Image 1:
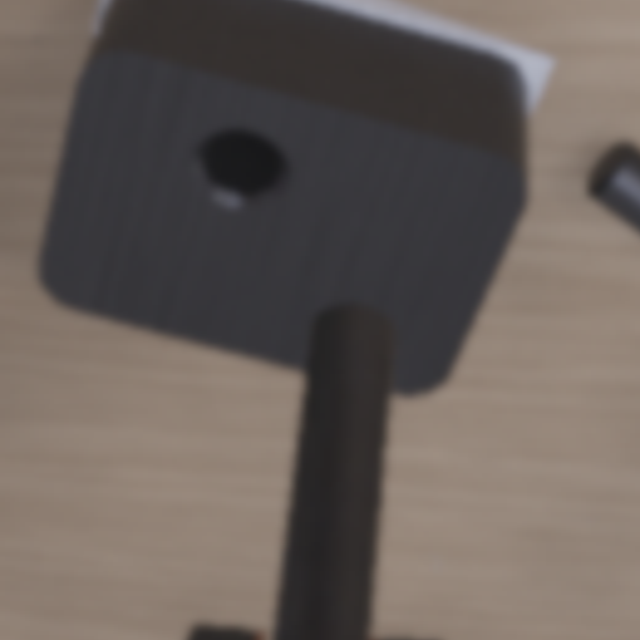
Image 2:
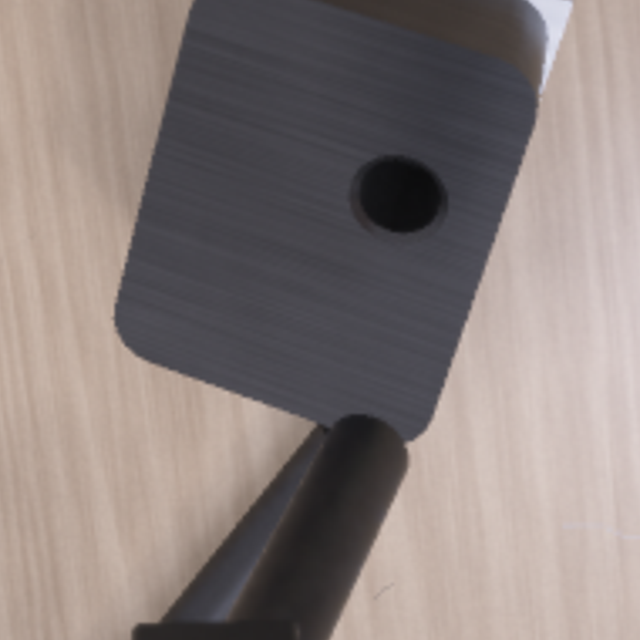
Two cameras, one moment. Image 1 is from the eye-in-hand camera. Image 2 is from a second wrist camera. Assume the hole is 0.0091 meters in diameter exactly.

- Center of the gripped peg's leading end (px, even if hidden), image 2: (369,447)
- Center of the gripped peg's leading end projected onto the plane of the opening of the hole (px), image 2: (403,316)
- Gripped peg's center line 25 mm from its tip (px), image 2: (287,610)
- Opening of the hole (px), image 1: (240,169)
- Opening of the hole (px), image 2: (398,200)
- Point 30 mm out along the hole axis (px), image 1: (200,355)
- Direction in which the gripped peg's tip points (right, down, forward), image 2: [0.39, -0.31, 0.87]

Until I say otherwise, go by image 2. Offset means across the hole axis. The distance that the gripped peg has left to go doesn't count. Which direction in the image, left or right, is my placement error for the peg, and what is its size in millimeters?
Right, 4 mm

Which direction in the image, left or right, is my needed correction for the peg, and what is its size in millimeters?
Left, 4 mm

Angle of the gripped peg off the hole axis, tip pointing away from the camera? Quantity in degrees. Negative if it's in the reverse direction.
-2

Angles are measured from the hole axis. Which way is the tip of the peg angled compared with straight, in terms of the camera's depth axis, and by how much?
Toward the camera, 2°
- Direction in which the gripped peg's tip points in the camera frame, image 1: [0.06, -0.65, 0.76]
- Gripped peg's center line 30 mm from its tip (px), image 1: (326,588)
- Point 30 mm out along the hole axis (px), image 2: (354,345)
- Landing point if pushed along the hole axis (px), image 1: (372,171)
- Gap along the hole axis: 25 mm

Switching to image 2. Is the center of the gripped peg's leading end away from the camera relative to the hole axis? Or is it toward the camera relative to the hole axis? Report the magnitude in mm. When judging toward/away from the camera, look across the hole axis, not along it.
Away, 14 mm
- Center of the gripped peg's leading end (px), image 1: (354,326)

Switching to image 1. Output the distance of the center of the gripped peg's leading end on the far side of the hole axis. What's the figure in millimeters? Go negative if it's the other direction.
-3

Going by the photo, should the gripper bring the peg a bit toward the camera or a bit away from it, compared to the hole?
A bit away from the camera, 3 mm.
